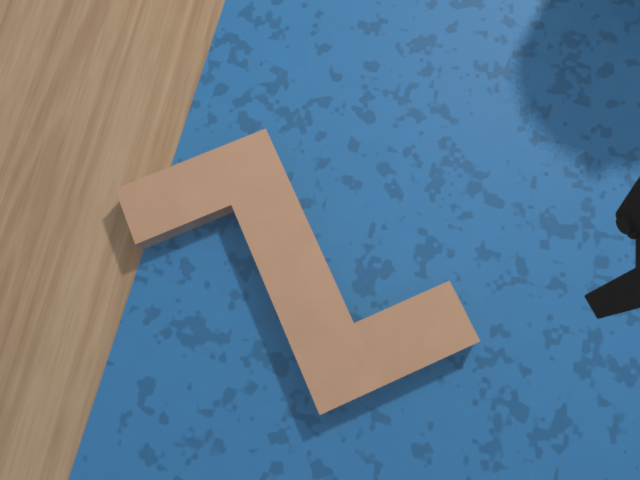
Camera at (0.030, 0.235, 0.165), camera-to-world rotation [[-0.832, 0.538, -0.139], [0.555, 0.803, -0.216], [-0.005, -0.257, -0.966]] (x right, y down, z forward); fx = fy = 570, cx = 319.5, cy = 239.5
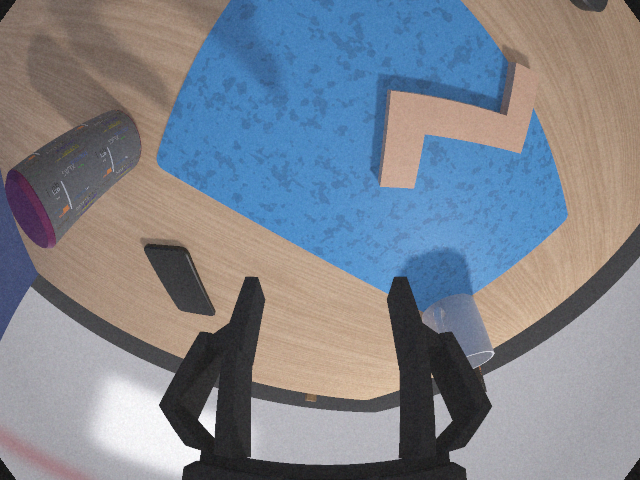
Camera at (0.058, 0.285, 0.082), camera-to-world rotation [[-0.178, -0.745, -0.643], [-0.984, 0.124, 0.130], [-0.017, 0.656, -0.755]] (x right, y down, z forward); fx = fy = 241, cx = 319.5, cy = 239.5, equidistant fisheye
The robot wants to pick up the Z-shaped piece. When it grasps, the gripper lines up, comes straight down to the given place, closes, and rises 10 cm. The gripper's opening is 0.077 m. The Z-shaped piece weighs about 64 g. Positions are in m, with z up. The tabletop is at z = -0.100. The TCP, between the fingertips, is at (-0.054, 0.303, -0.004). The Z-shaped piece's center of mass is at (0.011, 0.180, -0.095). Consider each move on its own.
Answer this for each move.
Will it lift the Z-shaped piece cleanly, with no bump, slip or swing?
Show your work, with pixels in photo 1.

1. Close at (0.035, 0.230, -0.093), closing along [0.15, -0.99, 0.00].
Open fingertips: (249, 321) and (366, 456)
Their height above the table: 0.007 m
Way in: clear.
The fingers overlap it by 0.004 m from their tips.
They meet a corner or a slope.
That's too steep for friction to hold.
Answer: No

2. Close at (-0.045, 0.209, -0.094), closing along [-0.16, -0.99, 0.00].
Open fingertips: (388, 180) and (463, 326)
Their height above the table: 0.006 m
Way in: a finger hits the Z-shaped piece at (443, 335).
Answer: No

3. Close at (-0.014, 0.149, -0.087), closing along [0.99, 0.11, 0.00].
Open fingertips: (234, 229) and (359, 130)
Their height above the table: 0.013 m
Way in: clear.
Between the pads: nothing. They close 0.002 m short of it.
Answer: No

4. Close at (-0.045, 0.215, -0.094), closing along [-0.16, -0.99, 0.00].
Open fingertips: (396, 189) and (473, 336)
Their height above the table: 0.006 m
Way in: a finger hits the Z-shaped piece at (453, 346).
Answer: No

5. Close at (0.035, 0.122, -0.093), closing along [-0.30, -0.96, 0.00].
Open fingertips: (167, 123) and (203, 269)
Their height above the table: 0.007 m
Way in: clear.
The fingers overlap it by 0.004 m from their tips.
Width at the pads: 0.032 m
Once gripped, the pads press on it head-on.
Weight: about 64 g
Center of mass: (291, 264), 0.061 m horizontally from the middle of where it's gripped
The pads can hold that.
Answer: Yes

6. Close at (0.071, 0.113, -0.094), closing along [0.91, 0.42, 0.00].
Open fingertips: (58, 287) and (155, 154)
Their height above the table: 0.006 m
Way in: clear.
The fingers overlap it by 0.005 m from their tips.
They meet a corner or a slope.
That's too steep for friction to hold.
Answer: No
